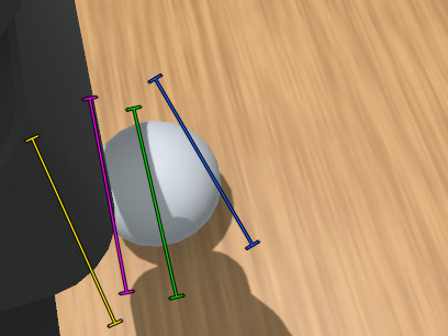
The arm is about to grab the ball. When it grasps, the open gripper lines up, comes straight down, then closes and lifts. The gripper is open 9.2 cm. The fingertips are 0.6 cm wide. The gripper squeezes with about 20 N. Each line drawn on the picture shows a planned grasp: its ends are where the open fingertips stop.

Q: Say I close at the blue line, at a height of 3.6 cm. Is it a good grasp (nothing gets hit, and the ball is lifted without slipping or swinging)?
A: No.
